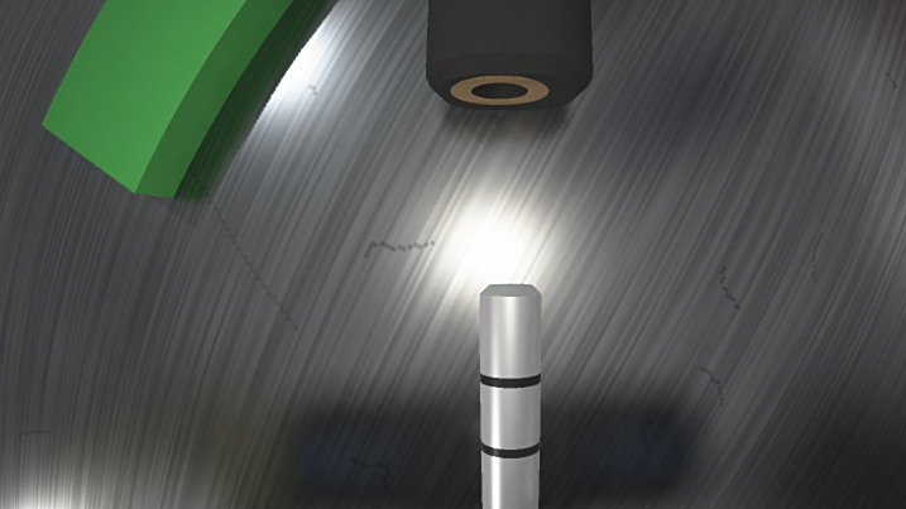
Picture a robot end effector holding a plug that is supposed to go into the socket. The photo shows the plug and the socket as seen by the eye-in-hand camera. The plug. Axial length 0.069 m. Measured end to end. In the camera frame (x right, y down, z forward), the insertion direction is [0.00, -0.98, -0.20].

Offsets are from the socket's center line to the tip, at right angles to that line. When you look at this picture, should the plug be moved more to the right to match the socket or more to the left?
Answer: left
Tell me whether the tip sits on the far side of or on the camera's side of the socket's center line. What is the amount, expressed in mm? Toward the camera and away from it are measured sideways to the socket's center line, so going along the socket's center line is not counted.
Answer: camera's side, 10 mm
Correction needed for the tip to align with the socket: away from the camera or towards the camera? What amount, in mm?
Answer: away, 10 mm
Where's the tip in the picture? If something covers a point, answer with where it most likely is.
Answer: x=510, y=284
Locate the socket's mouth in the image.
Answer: x=499, y=91
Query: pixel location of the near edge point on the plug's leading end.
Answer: x=510, y=286
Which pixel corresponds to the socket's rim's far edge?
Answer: x=499, y=99
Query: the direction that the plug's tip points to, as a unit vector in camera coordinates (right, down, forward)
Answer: [0.00, -0.98, -0.20]
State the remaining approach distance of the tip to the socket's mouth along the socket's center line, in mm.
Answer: 24 mm
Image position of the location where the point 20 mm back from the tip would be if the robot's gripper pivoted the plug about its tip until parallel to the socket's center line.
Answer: x=510, y=468
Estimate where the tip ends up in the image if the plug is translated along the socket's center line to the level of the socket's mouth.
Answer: x=510, y=62
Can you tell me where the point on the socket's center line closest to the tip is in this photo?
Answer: x=499, y=279
